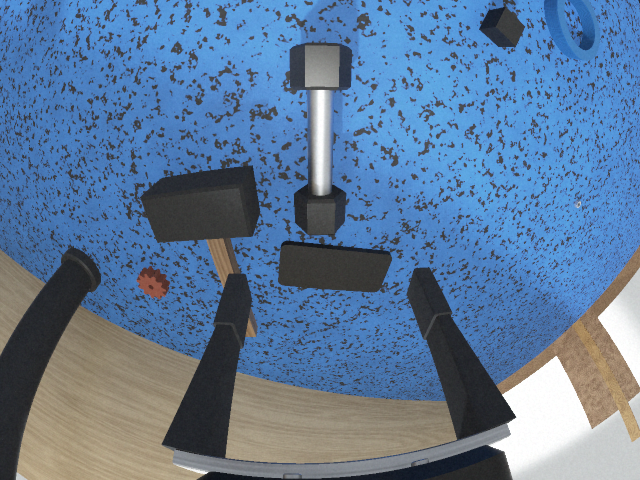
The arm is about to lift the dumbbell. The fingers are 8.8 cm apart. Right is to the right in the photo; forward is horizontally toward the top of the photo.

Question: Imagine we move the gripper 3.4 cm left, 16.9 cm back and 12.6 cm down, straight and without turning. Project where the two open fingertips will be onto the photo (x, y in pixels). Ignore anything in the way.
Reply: (261, 310) and (328, 309)

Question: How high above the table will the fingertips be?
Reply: 4.1 cm

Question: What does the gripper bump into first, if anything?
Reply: Nothing

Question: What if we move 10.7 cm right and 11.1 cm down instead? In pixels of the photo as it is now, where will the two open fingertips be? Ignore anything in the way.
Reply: (390, 195) and (470, 198)

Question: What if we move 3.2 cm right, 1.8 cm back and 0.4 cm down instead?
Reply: (308, 302) and (446, 293)

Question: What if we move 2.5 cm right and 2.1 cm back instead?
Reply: (297, 312) and (438, 303)

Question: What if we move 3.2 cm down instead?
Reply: (257, 251) and (395, 247)

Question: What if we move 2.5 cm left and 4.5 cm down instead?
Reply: (226, 240) and (354, 237)

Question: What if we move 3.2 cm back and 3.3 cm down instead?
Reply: (264, 286) and (387, 282)

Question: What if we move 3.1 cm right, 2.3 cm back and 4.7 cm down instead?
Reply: (307, 262) and (422, 258)

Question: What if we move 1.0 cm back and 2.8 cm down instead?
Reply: (259, 266) and (394, 262)
